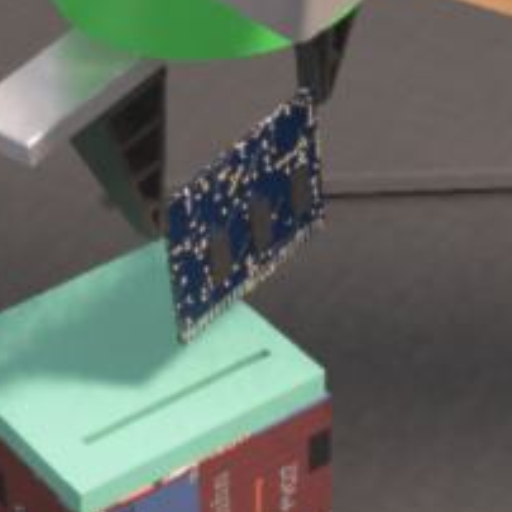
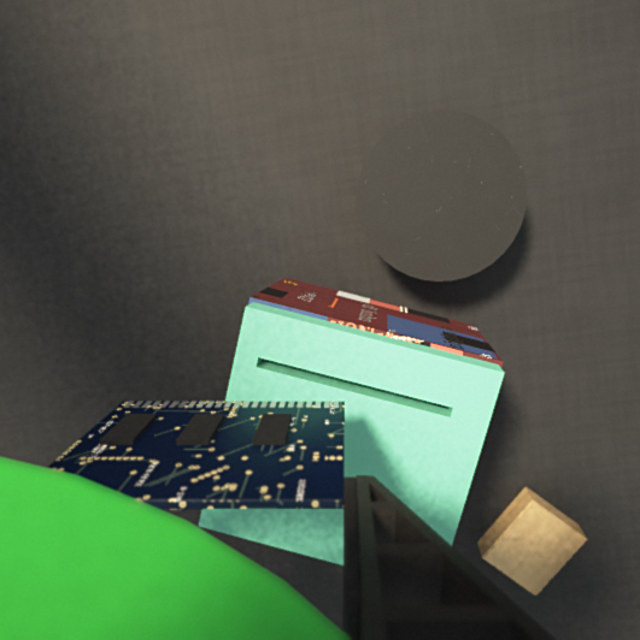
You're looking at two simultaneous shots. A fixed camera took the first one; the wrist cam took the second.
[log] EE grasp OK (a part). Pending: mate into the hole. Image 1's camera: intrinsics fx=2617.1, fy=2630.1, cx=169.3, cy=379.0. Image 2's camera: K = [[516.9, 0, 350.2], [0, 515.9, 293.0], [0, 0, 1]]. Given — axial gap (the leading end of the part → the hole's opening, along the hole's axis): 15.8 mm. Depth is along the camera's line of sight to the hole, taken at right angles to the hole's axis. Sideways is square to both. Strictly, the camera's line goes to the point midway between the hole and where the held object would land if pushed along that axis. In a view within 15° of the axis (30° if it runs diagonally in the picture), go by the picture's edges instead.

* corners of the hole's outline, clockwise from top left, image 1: (79, 439), (264, 348), (271, 354), (86, 446)
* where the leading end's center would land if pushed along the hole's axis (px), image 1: (253, 338)
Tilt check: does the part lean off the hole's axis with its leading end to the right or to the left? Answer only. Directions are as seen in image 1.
right
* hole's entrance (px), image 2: (353, 387)
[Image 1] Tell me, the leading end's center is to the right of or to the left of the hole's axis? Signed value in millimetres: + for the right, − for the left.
17.6
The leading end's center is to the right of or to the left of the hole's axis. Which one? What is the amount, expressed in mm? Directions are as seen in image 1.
right, 17.6 mm
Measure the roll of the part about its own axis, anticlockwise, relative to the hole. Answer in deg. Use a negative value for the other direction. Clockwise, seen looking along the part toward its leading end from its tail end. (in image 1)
14
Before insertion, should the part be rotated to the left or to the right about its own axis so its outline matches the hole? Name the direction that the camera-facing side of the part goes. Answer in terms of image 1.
left
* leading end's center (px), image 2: (234, 404)
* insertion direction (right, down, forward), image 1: [0.03, 0.76, 0.65]
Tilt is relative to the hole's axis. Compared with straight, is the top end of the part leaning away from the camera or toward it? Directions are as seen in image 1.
Toward
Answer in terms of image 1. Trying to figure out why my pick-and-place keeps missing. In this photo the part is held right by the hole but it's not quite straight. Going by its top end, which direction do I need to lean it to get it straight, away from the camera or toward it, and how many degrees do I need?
Away from the camera, 3°
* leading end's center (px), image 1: (253, 284)
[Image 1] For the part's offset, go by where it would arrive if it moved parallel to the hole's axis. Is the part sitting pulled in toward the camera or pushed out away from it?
Pushed out away from the camera, 19.2 mm.
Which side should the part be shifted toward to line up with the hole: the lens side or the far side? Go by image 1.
the lens side
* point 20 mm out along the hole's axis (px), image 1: (174, 327)
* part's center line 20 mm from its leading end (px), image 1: (246, 216)
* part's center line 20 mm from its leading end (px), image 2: (212, 443)
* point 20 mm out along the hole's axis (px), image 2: (347, 417)
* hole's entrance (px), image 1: (177, 396)
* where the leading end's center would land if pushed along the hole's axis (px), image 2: (252, 382)
